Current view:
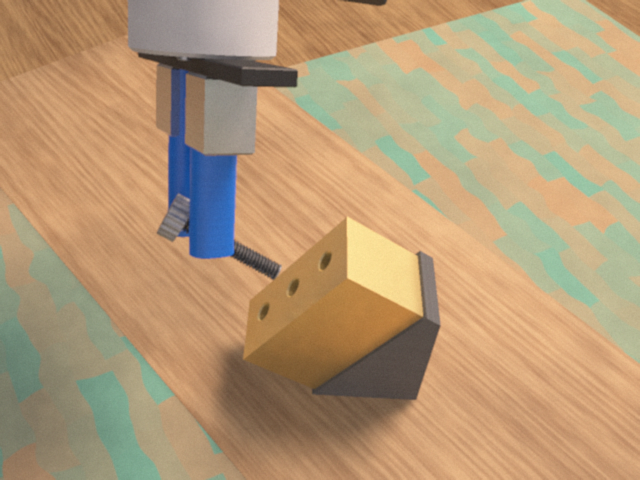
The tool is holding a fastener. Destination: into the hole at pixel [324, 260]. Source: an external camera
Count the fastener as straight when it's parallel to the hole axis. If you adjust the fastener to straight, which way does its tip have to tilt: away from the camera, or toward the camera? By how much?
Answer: Away from the camera, 12 degrees
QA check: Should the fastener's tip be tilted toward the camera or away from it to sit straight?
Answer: The tip should be tilted 12° away from the camera.
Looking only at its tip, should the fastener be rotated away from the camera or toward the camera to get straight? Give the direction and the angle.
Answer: Away from the camera, 12°
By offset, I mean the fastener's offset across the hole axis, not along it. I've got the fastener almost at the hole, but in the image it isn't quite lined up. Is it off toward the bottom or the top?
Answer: bottom
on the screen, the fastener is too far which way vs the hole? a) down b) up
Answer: a
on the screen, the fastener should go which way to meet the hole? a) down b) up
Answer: b
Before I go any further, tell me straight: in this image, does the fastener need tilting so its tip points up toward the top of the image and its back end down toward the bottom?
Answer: Yes
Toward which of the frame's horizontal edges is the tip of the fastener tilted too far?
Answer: Toward the bottom edge
